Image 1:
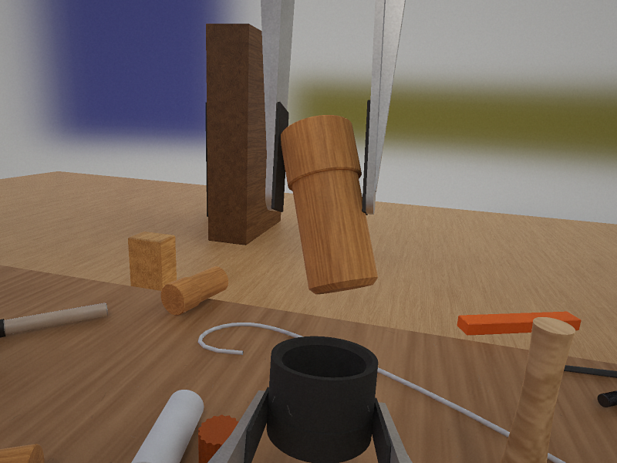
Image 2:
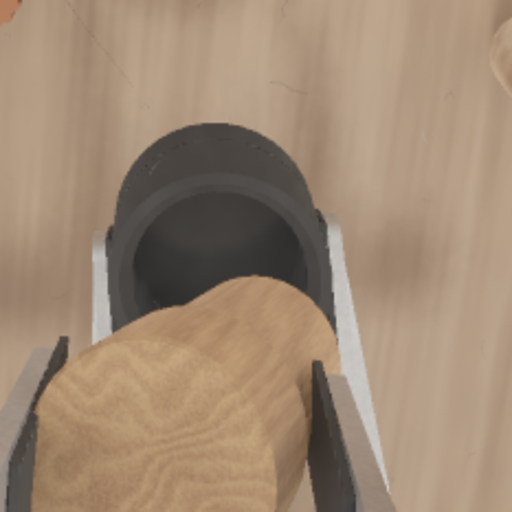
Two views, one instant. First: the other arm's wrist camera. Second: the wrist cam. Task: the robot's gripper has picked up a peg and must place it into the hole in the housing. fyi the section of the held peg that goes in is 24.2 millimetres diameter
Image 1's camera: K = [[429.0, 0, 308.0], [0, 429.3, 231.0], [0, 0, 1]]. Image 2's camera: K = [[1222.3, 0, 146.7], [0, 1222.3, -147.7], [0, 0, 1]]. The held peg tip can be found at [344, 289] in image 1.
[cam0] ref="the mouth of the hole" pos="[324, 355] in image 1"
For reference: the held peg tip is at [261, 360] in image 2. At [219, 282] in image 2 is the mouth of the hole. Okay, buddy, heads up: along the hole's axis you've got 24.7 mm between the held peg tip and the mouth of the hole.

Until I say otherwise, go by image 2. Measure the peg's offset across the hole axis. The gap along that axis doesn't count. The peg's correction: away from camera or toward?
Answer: Toward the camera.
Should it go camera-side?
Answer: Yes.
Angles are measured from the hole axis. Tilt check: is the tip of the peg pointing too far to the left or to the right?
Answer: right
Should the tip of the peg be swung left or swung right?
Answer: It should be swung left.
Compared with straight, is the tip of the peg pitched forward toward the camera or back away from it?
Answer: The tip is pitched back away from the camera.
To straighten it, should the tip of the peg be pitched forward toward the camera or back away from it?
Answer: The tip should be pitched forward toward the camera.
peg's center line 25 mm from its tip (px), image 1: [331, 219]
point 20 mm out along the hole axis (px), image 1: [328, 300]
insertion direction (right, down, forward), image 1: [-0.07, 0.99, 0.12]
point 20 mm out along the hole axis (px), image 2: [224, 339]
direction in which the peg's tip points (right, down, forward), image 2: [0.29, 0.19, 0.94]
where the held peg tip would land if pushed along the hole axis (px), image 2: [250, 287]
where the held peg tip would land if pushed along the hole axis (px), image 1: [338, 358]
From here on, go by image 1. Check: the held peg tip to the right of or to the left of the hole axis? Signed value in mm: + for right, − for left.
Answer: 5.1
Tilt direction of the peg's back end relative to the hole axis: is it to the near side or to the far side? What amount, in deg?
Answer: 17° to the far side
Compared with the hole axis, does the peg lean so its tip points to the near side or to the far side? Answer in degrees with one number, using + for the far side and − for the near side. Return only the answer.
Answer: -17
